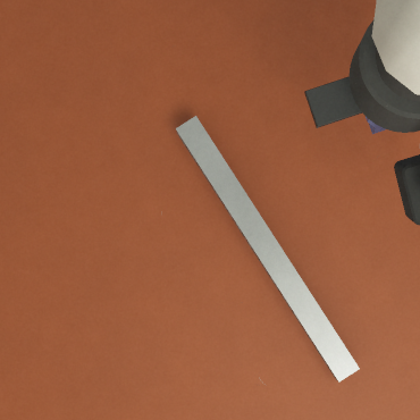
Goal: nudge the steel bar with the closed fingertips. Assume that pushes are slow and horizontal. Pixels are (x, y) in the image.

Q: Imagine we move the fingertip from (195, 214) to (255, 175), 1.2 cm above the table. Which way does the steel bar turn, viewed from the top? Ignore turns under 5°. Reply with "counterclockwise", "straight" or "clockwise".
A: clockwise
